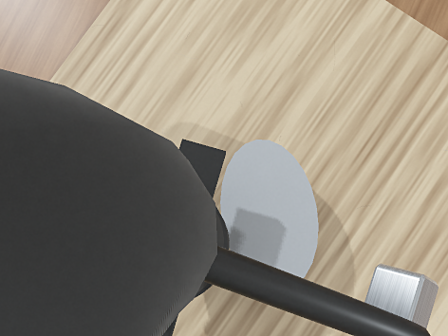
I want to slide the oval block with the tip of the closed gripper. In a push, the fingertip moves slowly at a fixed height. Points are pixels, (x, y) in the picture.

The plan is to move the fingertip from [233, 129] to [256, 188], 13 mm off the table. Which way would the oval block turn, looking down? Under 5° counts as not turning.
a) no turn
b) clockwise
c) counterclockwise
a
